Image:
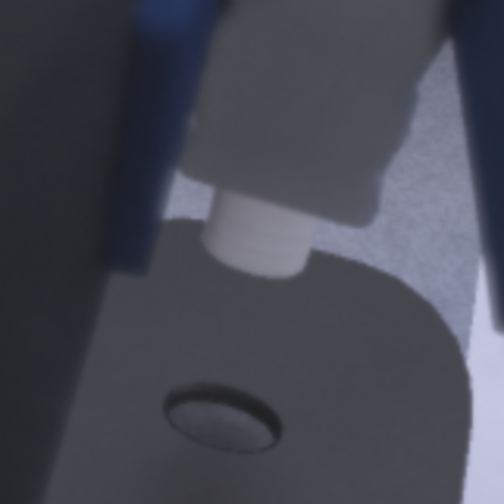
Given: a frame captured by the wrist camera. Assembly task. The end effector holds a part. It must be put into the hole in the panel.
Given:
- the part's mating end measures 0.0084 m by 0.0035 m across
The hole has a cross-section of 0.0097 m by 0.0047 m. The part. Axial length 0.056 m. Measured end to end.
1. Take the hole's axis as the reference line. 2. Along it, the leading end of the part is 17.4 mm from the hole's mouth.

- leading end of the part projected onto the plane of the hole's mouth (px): [229, 374]

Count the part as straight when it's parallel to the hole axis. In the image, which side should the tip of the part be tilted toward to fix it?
Right

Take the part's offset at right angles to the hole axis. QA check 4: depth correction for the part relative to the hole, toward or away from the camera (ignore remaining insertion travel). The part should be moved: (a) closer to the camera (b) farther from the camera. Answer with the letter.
a

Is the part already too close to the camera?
No
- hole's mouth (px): [222, 417]
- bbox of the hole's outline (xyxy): [167, 387, 277, 448]
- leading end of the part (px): [252, 254]
